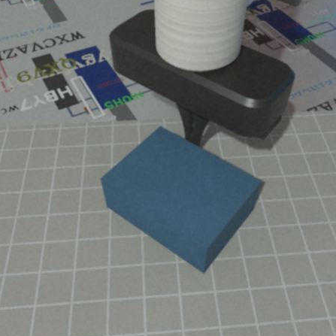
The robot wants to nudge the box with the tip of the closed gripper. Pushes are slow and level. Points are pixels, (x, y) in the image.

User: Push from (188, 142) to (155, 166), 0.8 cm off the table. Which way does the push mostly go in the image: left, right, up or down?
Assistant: left

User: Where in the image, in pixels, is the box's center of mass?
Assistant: (180, 194)

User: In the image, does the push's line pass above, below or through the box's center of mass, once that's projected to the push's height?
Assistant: Above it

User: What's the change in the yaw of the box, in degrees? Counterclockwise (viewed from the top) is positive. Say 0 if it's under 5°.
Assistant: 17
